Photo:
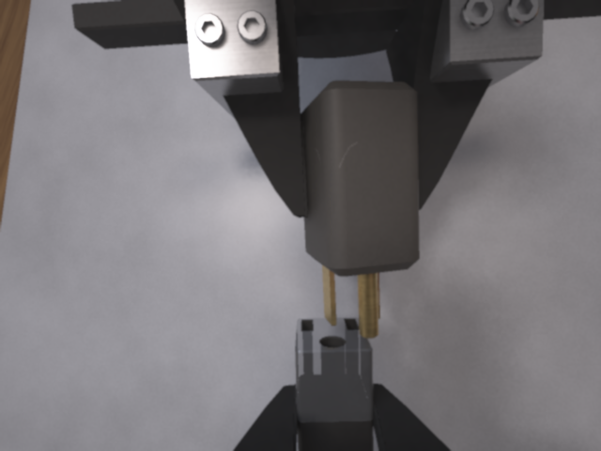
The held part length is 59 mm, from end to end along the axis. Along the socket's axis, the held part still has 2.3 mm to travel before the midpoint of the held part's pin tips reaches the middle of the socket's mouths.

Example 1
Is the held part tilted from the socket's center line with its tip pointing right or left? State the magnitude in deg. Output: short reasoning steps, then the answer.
Tip at (359, 326)
50 mm back along its center line: (352, 133)
If it were straight, that would be at (357, 133)
The difference has a component of 4.4 px left
At about 4.05 px/mm, that's 4.4 / 4.05 = 1.1 mm
Its tail end leans asin(1.1 / 50) = 1° that way, so its tip points right
Final answer: 1° right
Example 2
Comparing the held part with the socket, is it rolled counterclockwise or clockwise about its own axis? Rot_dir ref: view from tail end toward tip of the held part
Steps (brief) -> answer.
Across its tip, its midline runs from (334, 330) to (383, 322)
Matched to the socket, that would run from (332, 327) to (386, 324)
So it's rolled about 14° counterclockwise
Final answer: counterclockwise
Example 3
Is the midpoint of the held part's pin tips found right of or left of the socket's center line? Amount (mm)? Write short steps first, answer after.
Tip at (359, 326), socket at (330, 331)
Gap along the axis ≈ 2.3 mm
Pushed straight in, it lands at (359, 334)
Its miss has a component of 28.8 px right
Scale that way ≈ 3.75 px/mm
Offset = 28.8 / 3.75 = 7.7 mm
Final answer: 7.7 mm right
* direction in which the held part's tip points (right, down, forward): [0.05, 0.99, 0.11]
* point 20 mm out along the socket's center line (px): (329, 259)
